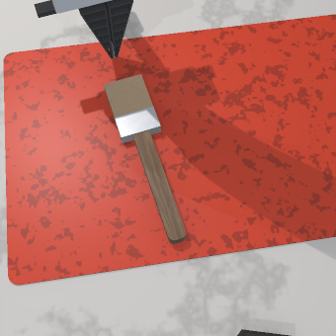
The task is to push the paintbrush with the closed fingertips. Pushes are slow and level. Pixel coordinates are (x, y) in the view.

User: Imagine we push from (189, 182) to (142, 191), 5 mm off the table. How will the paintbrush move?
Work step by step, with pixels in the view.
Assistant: In the view, it goes mostly left.
The center of mass is at (143, 140).
The push's line passes below the center of mass.
Pushing left, below the center of mass, turns it clockwise.
Answer: It slides, and turns clockwise by about 20° (seen from above).
